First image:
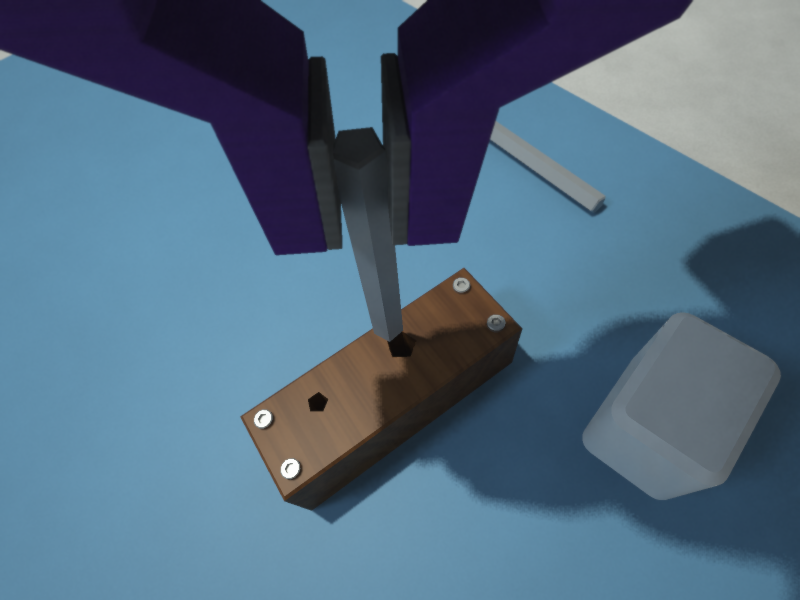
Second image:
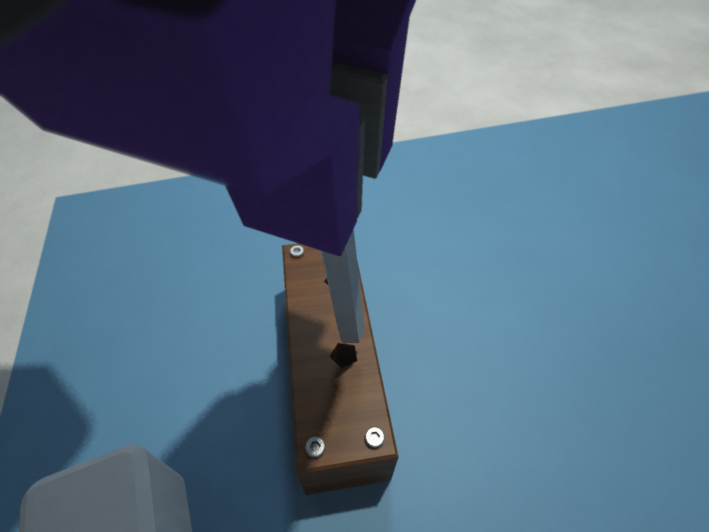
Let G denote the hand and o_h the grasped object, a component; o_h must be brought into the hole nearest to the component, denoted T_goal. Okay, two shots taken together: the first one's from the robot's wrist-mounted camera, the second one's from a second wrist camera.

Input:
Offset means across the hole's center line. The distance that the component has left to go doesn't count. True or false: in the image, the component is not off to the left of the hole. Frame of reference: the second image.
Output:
True
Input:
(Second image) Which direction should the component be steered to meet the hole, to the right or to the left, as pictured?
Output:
It should be steered to the left.
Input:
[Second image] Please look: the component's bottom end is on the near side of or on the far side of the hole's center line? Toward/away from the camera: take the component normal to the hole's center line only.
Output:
far side
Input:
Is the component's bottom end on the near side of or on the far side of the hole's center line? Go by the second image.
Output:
far side
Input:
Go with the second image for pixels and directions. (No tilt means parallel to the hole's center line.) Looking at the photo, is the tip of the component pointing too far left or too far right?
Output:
It's pointing too far right.
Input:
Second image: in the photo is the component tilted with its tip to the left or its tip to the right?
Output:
right
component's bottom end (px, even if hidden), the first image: [388, 328]
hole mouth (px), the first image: [401, 345]
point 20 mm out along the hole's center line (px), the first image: [394, 314]
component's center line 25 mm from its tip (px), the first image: [381, 288]
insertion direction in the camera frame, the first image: [0.10, 0.48, 0.87]
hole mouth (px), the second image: [344, 354]
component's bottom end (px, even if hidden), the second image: [351, 333]
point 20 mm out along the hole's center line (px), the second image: [343, 320]
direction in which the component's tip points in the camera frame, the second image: [0.08, 0.61, 0.79]
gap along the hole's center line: 0.96 cm
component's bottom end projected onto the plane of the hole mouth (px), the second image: [351, 348]
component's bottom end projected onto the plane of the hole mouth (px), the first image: [392, 342]
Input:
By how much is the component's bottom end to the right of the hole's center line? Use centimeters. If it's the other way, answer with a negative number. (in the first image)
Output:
-0.25
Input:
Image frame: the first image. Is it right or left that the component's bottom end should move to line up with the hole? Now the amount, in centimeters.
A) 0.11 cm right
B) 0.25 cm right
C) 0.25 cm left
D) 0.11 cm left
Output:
B
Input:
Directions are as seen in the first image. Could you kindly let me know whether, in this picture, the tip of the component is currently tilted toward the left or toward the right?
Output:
The tip is tilted toward the left.
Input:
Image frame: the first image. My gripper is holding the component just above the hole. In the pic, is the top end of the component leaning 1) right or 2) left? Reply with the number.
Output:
1
